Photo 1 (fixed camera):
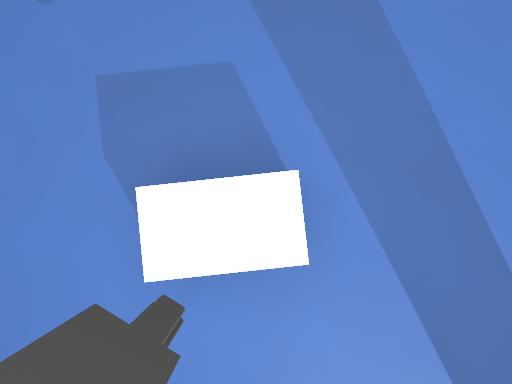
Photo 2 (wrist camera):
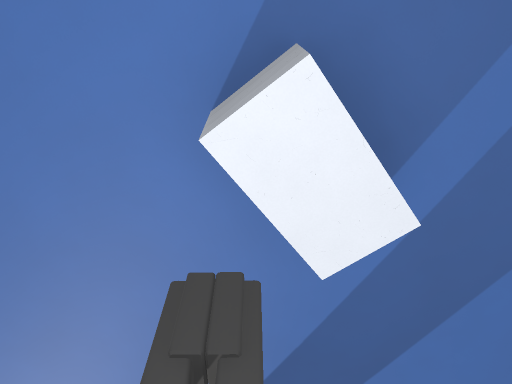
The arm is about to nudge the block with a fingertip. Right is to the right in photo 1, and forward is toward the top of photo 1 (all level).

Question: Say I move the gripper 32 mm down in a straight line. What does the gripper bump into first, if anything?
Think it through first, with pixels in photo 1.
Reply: Path of the gripper's tip: [158, 328] to [180, 299]
Height above the table: 95 mm to 63 mm
Nothing is in the way.
Answer: Nothing
